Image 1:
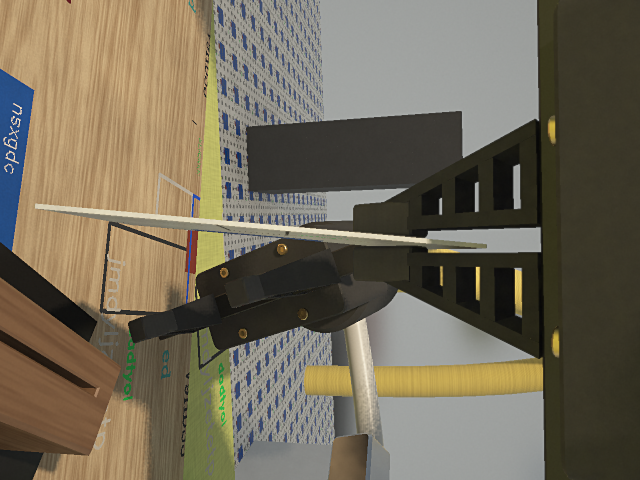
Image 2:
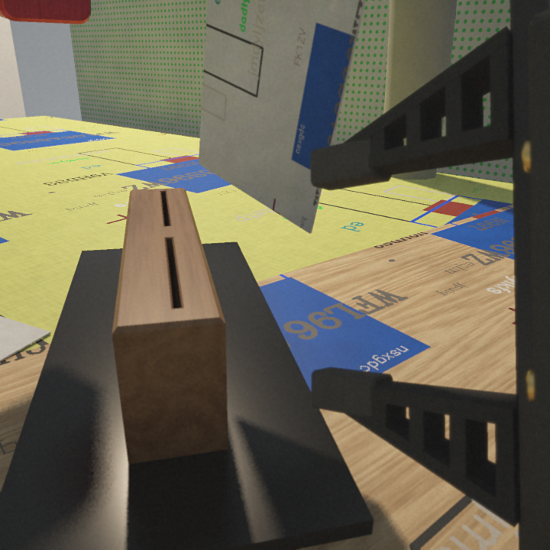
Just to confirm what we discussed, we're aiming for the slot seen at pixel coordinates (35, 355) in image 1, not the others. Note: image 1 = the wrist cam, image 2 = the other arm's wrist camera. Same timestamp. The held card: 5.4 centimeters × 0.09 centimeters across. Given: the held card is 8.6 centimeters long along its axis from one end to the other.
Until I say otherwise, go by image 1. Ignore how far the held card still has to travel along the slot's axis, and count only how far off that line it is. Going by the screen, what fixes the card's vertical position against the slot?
Bring it lower

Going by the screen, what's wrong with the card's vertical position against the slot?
It's high

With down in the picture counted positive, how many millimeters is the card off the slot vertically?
-33.4 mm

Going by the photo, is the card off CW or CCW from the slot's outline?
It's off 34° CCW.

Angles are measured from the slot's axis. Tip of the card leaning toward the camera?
Yes

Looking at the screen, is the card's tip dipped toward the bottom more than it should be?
No

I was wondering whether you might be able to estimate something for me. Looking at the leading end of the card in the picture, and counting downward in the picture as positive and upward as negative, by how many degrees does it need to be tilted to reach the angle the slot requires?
+5°

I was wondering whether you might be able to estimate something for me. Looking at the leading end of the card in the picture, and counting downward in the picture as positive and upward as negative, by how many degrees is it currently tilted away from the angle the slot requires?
-5°
